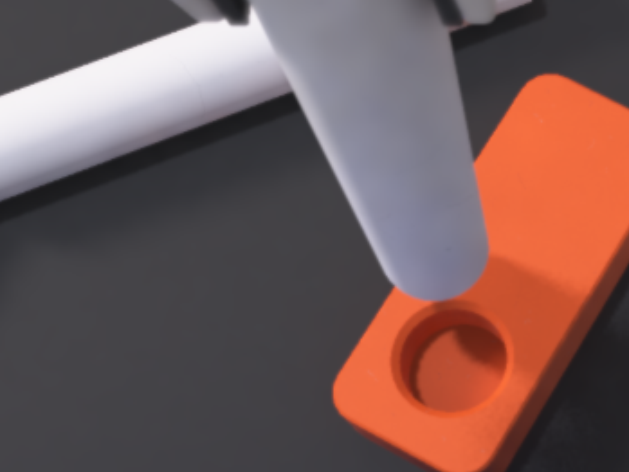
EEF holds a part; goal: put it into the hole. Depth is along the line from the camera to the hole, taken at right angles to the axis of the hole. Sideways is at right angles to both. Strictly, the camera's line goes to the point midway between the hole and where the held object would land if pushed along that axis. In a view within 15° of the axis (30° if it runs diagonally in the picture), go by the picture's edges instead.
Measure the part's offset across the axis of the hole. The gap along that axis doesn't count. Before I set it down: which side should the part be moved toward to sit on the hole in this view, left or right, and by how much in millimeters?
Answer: Left, 6.8 millimeters
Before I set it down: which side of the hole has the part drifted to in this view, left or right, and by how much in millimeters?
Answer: Right, 6.8 millimeters
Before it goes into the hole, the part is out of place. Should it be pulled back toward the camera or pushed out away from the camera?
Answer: Pulled back
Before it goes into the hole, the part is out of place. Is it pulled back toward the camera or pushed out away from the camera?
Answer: Pushed out
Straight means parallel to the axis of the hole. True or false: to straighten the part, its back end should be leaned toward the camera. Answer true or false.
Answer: false
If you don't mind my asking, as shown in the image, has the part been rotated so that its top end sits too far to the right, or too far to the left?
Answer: Its top end sits 1.8° too far to the right.
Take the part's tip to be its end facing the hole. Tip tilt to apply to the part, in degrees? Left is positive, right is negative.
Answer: -1.8°
